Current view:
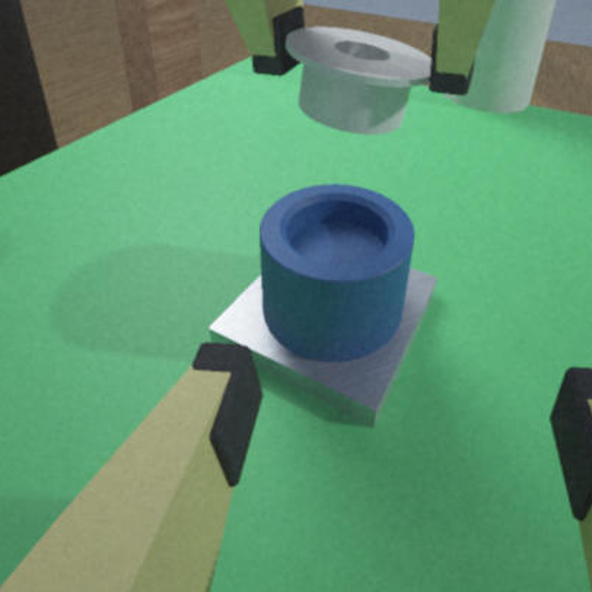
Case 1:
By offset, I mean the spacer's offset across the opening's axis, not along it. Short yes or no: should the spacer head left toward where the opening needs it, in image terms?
Yes
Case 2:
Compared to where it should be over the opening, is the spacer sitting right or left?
right
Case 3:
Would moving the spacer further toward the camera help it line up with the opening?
Yes
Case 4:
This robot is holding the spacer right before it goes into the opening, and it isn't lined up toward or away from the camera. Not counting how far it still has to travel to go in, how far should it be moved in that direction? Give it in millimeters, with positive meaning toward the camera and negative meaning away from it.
+5.2 mm
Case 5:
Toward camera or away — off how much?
5.2 mm away from the camera.
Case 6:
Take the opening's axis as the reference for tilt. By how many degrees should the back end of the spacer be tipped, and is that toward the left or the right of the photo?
7°, toward the left.
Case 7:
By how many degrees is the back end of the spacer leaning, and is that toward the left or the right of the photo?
7°, toward the right.
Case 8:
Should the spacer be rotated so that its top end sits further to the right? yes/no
no
